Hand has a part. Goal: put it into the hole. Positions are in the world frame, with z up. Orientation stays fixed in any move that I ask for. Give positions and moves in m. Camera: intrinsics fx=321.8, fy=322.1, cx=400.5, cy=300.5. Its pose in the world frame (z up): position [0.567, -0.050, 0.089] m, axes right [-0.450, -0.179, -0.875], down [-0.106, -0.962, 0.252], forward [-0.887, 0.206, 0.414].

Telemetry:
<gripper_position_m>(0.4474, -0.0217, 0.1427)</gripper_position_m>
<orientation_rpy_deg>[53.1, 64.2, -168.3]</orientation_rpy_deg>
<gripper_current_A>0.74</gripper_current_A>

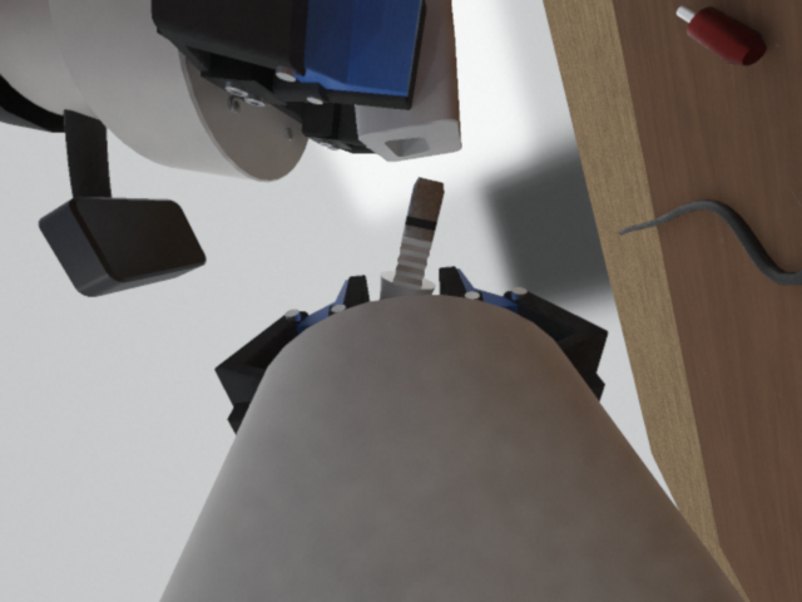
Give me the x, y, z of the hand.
(0.4474, -0.0217, 0.1427)
